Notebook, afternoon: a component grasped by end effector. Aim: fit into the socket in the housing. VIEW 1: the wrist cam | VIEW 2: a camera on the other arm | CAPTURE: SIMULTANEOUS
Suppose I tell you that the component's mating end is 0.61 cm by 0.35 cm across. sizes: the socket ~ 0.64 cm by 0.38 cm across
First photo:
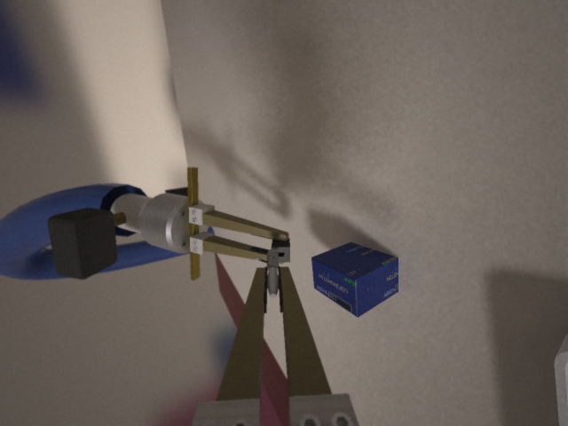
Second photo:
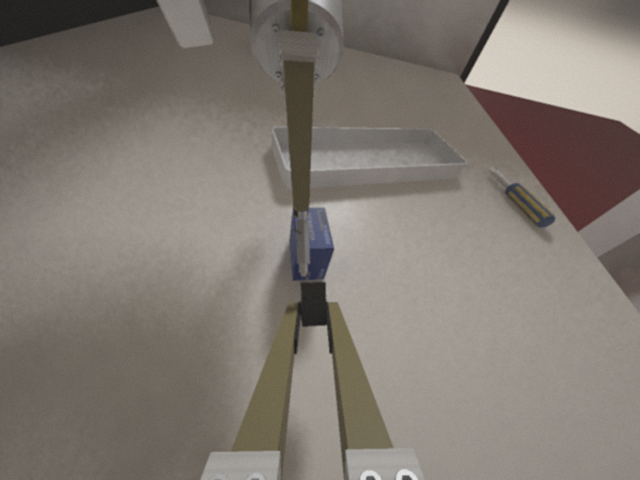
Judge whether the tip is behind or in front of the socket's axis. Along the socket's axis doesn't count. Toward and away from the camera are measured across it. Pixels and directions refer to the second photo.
in front

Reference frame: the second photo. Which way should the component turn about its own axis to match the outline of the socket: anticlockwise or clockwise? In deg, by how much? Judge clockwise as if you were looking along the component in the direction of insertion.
Hard to tell from this view: probably between 4 degrees anticlockwise and 38 degrees anticlockwise. A closer look or another angle would help.
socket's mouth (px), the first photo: (280, 254)
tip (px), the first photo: (272, 250)
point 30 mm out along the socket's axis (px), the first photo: (280, 271)
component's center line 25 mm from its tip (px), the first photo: (272, 264)
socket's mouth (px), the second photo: (312, 282)
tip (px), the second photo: (303, 276)
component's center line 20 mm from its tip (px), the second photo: (303, 242)
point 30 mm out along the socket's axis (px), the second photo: (310, 232)
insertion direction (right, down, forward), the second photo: [0.03, 0.99, -0.13]
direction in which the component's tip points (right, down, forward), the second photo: [0.03, 0.98, -0.19]
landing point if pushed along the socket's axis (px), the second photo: (303, 283)
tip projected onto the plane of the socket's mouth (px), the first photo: (272, 249)

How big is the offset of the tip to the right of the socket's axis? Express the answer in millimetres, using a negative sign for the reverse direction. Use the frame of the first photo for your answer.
-7.5

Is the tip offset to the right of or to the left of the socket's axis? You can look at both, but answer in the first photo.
left

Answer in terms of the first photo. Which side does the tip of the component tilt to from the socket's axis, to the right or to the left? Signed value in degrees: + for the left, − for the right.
+3
